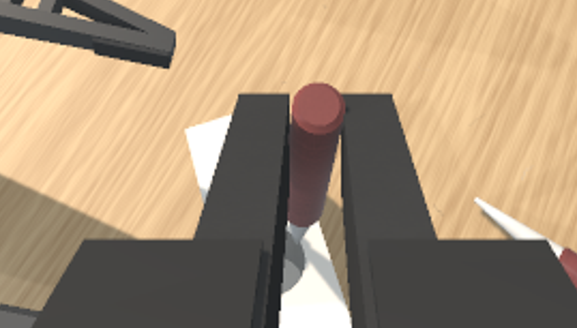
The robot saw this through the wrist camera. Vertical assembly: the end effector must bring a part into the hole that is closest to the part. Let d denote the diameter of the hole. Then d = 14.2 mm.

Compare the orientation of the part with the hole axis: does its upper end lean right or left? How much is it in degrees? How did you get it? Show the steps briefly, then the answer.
Tip at x=296, y=240
50 mm back along its center line: x=309, y=164
If it were straight, that would be at x=298, y=164
The difference has a component of 10.9 px right
At about 5.37 px/mm, that's 10.9 / 5.37 = 2.0 mm
Its upper end leans asin(2.0 / 50) = 2° that way, so its tip points left
Answer: Right, 2 degrees

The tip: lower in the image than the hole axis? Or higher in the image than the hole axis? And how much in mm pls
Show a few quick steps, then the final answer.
Tip at x=296, y=240, hole at x=274, y=260
Gap along the axis ≈ 0.2 mm
Pushed straight in, it lands at x=296, y=241
Its miss has a component of 20.0 px up in the image
Scale that way ≈ 4.65 px/mm
Offset = 20.0 / 4.65 = 4.3 mm
Answer: Higher, 4.3 mm
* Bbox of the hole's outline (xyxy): [243, 228, 305, 294]
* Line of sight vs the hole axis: 14 degrees
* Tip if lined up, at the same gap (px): x=274, y=260
